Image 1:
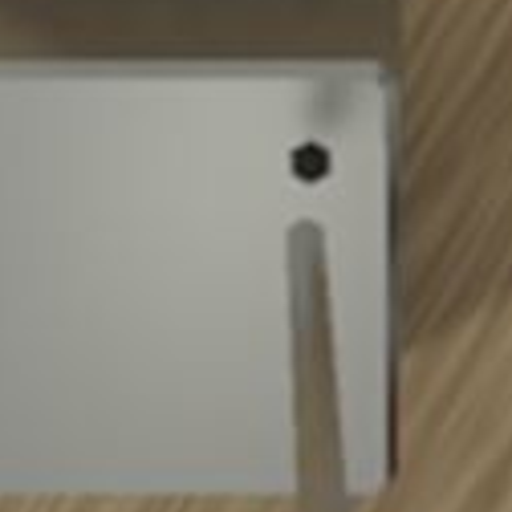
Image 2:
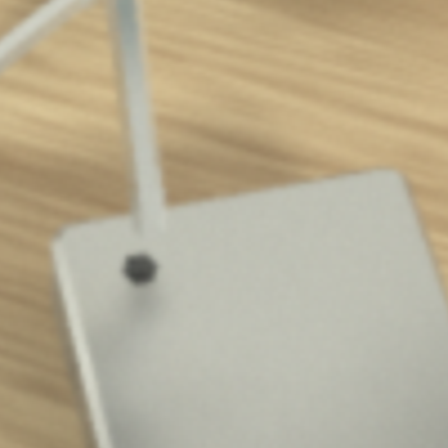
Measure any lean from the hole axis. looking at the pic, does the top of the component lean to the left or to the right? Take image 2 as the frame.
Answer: left
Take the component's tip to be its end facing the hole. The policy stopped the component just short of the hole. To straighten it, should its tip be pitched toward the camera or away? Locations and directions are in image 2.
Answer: Its tip should be pitched away from the camera.
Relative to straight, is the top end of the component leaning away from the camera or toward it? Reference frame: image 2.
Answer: It leans 7 degrees away from the camera.
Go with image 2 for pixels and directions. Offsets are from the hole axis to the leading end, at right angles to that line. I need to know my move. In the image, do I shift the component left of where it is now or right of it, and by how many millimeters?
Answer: Left of it, 0.9 mm
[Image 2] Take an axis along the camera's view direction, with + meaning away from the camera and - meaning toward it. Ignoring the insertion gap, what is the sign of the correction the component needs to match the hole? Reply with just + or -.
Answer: -
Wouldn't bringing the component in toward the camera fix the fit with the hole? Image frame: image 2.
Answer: Yes
